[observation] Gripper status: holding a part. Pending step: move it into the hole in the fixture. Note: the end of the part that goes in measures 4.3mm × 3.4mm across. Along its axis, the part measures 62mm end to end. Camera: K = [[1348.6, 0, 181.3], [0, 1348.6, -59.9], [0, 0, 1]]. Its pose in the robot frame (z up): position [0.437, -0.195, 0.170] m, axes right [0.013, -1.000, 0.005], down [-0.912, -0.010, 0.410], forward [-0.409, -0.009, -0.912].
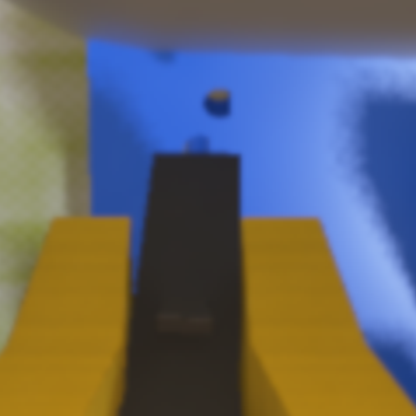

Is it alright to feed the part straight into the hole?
No. Tilt the part's back end 3 degrees right and 5 degrees farther from the camera, pivoting on its tip. Move the part 2.9 mm right. Then push it straight in.

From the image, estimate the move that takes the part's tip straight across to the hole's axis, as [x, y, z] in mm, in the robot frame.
[0.1, -2.9, 0.0]

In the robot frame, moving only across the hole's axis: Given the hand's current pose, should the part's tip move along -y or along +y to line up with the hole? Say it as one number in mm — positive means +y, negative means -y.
-2.9

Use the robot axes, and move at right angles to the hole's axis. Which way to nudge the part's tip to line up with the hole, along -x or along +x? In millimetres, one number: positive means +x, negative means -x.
+0.1

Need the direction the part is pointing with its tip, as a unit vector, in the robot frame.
[-0.09, -0.05, -1.00]

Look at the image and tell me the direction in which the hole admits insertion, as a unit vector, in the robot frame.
[0.00, 0.00, -1.00]

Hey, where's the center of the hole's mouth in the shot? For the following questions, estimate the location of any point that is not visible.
(220, 103)

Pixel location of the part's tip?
(200, 149)

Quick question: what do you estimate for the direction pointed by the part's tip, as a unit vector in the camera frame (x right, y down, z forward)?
[0.05, -0.33, 0.94]

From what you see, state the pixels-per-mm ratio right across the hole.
7.3

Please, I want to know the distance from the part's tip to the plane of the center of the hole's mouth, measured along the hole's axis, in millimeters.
11.3

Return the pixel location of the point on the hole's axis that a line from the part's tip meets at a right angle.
(222, 149)

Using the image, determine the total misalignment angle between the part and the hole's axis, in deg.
6
